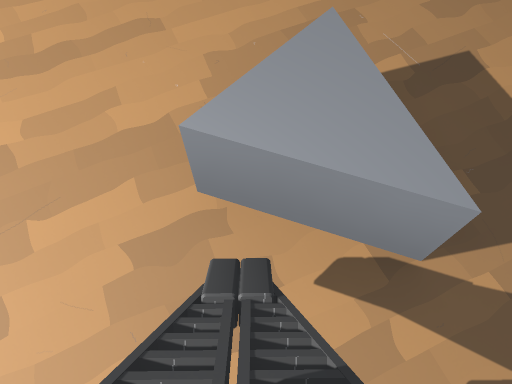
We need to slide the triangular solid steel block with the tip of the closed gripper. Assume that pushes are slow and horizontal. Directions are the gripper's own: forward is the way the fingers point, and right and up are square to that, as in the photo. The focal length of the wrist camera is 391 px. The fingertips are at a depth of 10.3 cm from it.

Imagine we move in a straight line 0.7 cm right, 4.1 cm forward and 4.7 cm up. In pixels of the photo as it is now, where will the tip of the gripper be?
(262, 90)

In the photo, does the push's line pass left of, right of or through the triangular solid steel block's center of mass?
Left of it

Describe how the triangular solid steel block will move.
It slides, and turns clockwise by about 50° (seen from above).
